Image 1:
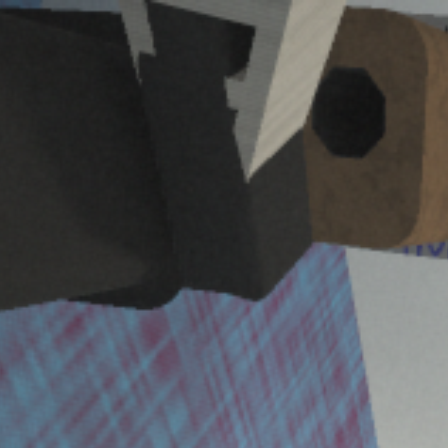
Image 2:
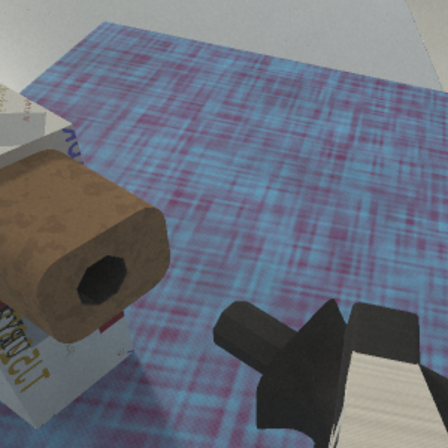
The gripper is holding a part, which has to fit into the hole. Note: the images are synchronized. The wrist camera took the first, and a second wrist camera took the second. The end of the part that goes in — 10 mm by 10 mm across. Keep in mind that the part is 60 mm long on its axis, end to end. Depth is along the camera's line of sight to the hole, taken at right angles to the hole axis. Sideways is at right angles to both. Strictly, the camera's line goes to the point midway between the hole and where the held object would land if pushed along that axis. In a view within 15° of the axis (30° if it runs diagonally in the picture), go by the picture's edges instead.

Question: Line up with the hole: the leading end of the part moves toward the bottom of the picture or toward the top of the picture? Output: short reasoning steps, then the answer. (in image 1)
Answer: Tip at [256, 171], hole at [348, 113]
Gap along the axis ≈ 26.5 mm
Pushed straight in, it lands at [344, 175]
Its miss has a component of 62.2 px toward the bottom of the picture
Scale that way ≈ 7.68 px/mm
Offset = 62.2 / 7.68 = 8.1 mm
=> up
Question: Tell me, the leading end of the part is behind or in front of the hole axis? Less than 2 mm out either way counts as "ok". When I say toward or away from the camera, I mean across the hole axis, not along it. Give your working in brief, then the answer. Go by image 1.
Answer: Image 1: tip at [256, 171], hole at [348, 113]
Image 2: tip at [229, 320], hole at [103, 280]
Let g be the gap along the axis, d the offset away from image 1's camera, and s the offset downward in image 1
s ≈ 8.1 mm
In image 1 it looks 10.8 mm out along the axis: 0.41 g + 0.91 d - 0.05 s = 10.8
In image 2 it looks 23.4 mm out along the axis: 0.8 g + 0.54 d + 0.27 s = 23.4
Solving: g = 26.2 mm, d = 0.5 mm
=> ok
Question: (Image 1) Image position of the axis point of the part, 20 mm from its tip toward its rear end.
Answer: [165, 168]
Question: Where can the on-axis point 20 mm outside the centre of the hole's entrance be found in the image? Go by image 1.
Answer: [283, 102]
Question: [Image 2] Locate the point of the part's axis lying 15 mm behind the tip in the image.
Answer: [288, 358]
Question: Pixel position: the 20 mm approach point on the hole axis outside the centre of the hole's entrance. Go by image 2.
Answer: [175, 328]
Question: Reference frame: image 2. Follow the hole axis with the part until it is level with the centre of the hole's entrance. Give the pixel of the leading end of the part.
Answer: [134, 261]
